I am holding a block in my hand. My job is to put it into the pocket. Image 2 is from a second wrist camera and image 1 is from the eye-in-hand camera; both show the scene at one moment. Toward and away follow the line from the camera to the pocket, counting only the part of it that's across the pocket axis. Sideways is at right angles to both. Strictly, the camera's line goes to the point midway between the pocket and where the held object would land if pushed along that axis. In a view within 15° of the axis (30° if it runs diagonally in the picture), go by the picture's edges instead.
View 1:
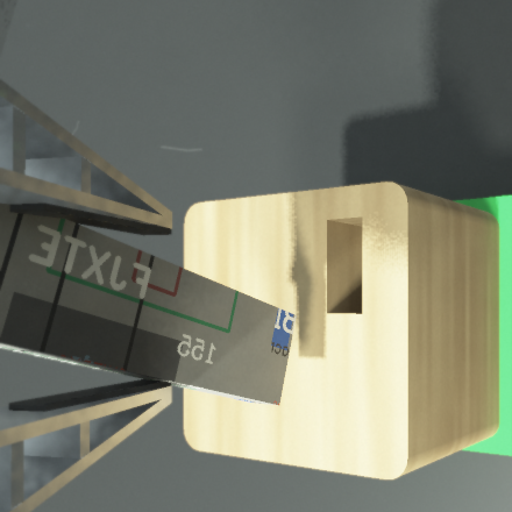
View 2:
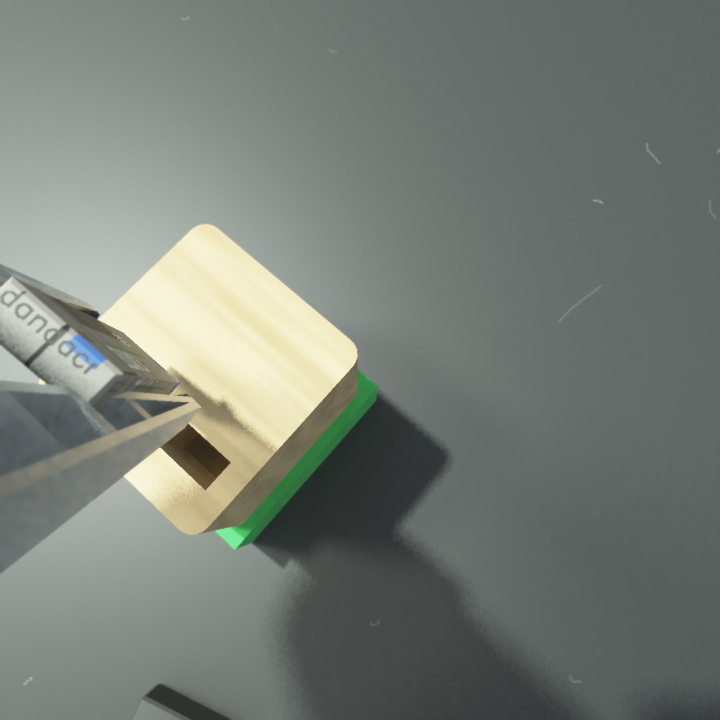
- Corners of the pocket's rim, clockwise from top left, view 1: [327, 219], [362, 216], [362, 313], [327, 313]
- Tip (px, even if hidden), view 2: [142, 368]
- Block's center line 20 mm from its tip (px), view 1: [195, 334]
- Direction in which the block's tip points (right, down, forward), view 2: [-0.20, 0.06, 0.98]
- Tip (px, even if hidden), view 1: [276, 359]
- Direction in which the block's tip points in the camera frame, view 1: [0.47, 0.28, 0.84]

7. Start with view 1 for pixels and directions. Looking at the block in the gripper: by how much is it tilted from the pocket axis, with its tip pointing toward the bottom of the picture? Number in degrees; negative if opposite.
16
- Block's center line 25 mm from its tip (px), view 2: [117, 363]
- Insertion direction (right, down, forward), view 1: [0.49, 0.01, 0.87]
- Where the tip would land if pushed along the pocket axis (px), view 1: [315, 355]
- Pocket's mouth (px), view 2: [190, 450]

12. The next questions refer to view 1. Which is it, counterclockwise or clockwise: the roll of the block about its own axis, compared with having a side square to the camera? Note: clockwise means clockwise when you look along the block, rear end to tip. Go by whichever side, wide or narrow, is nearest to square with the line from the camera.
Counterclockwise

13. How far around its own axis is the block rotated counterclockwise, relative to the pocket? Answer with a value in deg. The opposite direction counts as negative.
0
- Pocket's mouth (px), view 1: [344, 266]
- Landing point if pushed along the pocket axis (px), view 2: [159, 379]
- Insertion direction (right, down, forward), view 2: [0.00, 0.25, 0.97]
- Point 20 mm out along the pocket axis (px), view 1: [274, 259]

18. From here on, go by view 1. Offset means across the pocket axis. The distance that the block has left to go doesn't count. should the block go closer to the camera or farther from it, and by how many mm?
closer to the camera, 7.4 mm

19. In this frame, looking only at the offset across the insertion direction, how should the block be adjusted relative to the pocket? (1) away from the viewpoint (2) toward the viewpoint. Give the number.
2

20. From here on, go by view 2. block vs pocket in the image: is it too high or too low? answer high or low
high

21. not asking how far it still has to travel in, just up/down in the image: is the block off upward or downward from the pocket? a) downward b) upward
b

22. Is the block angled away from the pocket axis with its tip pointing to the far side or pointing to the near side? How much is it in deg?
Far side, 15°

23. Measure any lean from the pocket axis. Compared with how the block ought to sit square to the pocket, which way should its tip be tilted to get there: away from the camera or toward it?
Toward it
